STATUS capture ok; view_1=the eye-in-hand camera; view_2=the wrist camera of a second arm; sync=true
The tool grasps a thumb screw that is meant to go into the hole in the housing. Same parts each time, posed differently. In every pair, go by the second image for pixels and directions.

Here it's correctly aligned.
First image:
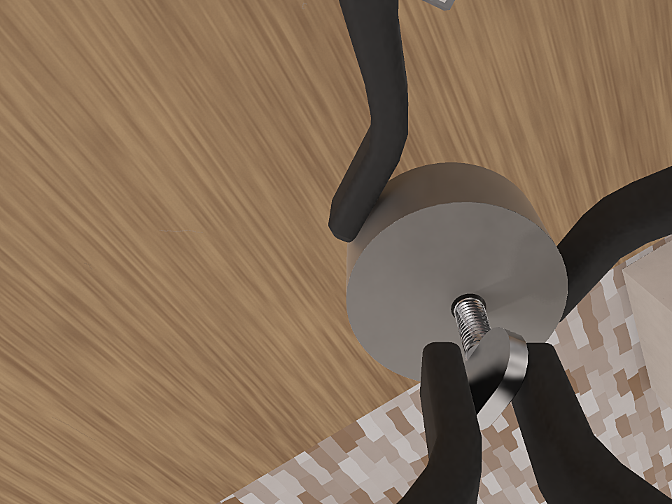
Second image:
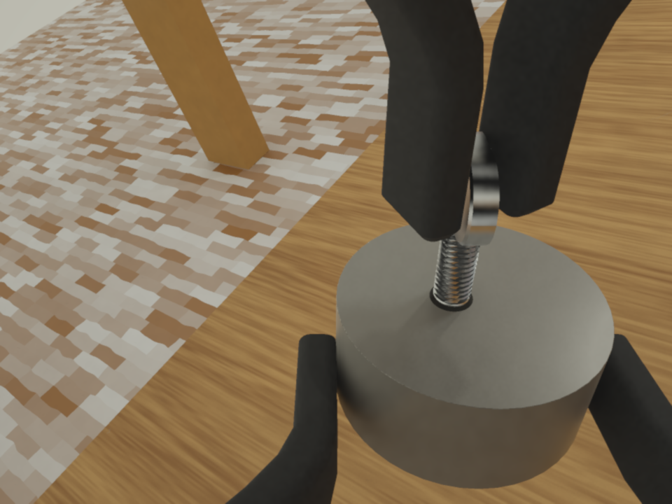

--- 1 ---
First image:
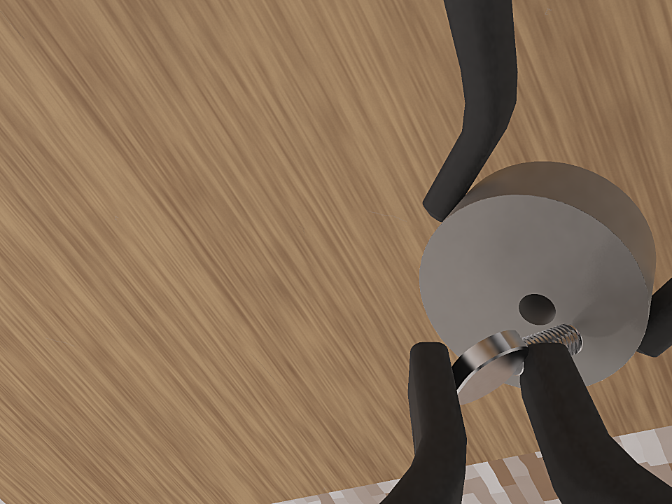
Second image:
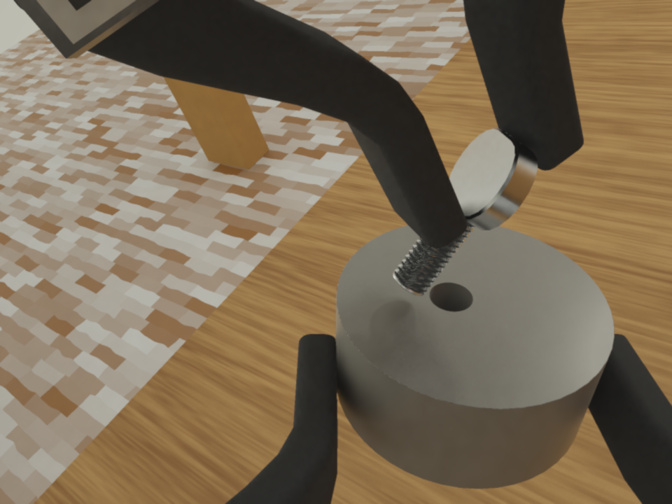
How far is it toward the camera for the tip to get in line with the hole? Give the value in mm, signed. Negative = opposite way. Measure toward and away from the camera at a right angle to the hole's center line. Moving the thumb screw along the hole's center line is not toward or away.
-2
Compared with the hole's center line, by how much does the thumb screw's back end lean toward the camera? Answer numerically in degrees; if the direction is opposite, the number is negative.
-21
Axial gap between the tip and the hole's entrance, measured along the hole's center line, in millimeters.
3 mm

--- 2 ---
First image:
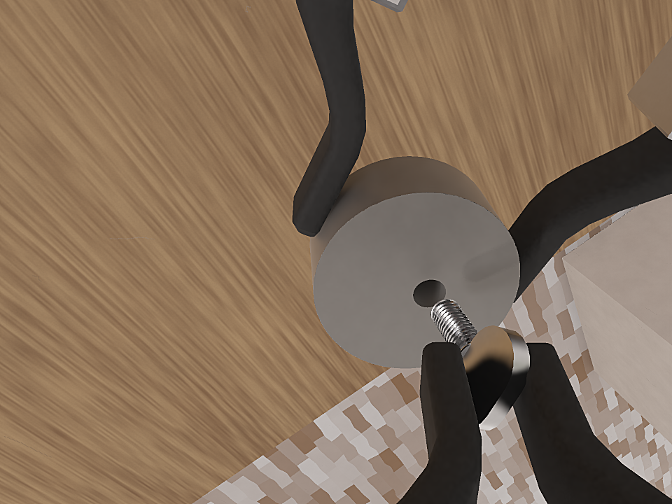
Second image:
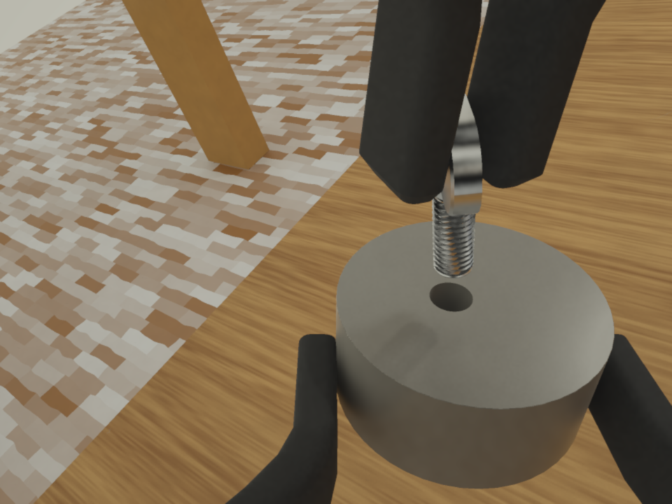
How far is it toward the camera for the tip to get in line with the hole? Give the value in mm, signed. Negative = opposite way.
-1
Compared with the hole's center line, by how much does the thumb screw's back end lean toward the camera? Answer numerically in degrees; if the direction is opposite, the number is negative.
+5
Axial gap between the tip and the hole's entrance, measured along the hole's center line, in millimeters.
6 mm

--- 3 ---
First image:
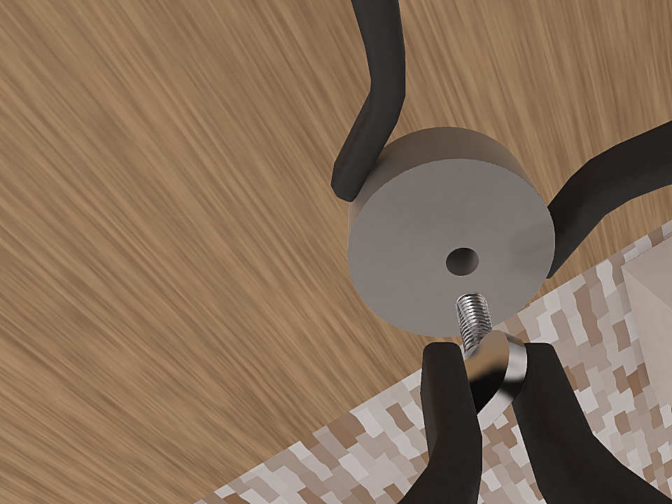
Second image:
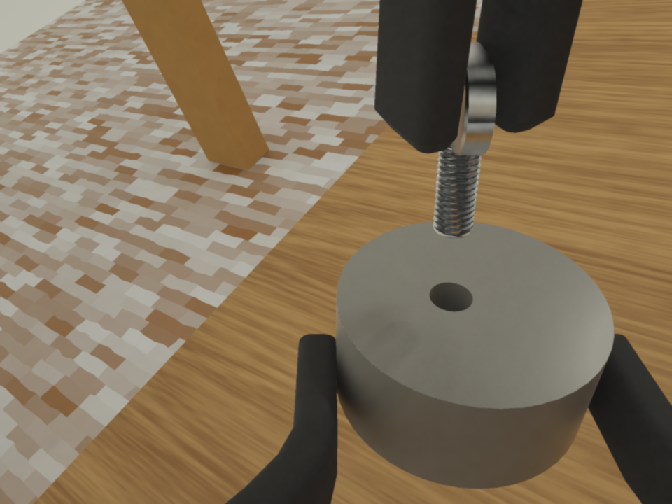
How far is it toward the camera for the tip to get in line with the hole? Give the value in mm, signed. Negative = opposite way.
+1
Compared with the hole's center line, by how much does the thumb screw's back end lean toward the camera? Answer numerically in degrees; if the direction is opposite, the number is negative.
-5
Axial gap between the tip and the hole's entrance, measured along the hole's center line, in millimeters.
10 mm

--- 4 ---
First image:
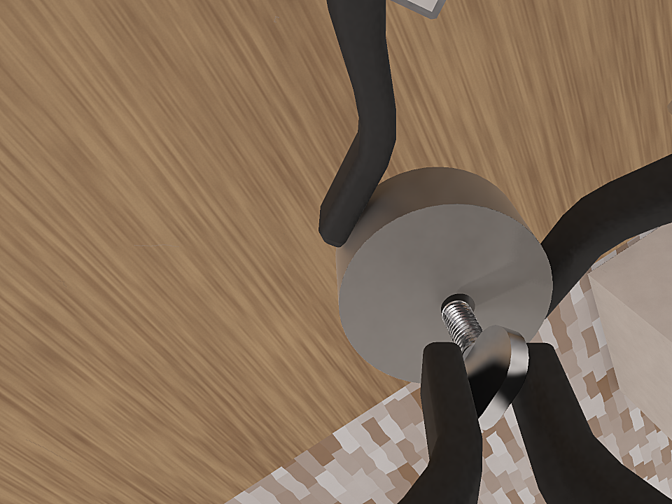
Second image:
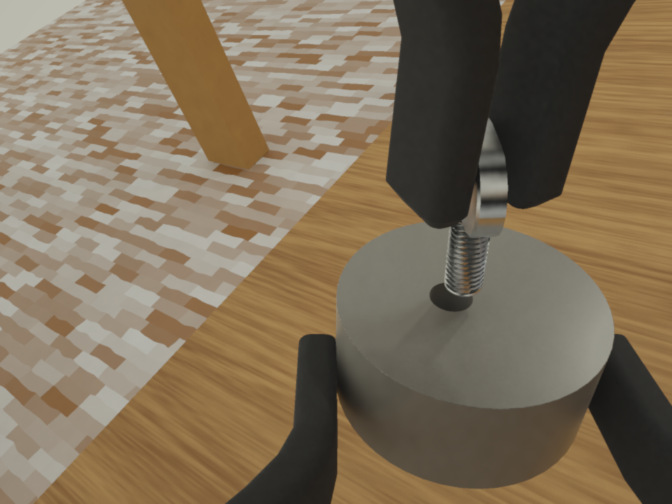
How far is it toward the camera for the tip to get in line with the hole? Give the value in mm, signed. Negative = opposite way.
0
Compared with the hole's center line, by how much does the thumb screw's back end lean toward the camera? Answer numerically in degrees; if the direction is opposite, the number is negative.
+3
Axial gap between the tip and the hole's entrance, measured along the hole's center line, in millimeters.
2 mm

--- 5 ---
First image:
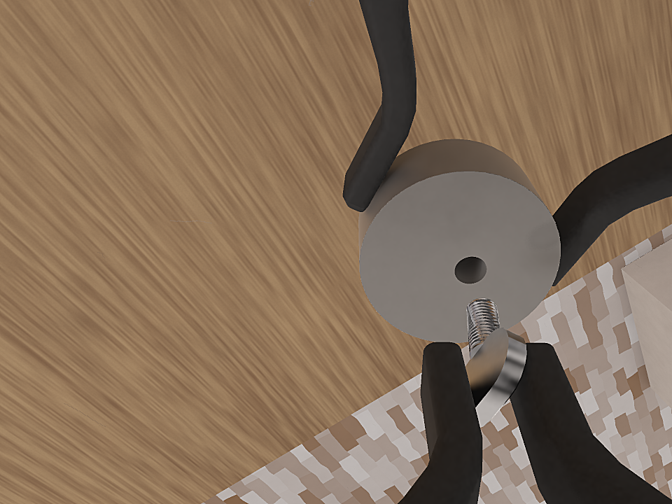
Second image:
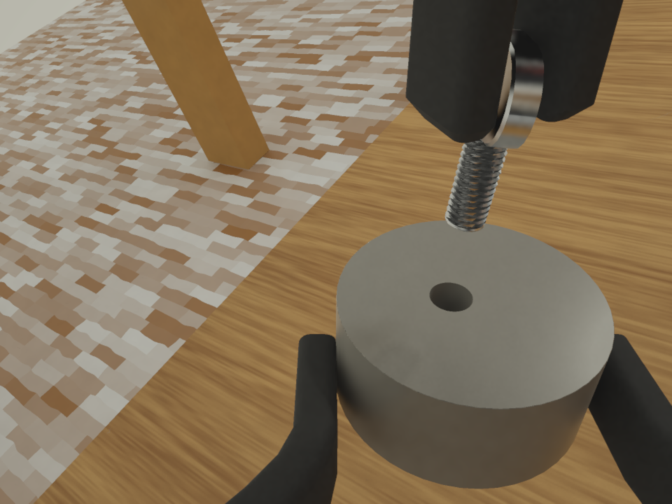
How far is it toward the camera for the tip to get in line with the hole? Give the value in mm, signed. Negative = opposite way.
0
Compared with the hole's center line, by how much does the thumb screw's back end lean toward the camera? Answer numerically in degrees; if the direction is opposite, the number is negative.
-5
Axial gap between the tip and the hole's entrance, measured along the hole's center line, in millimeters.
12 mm
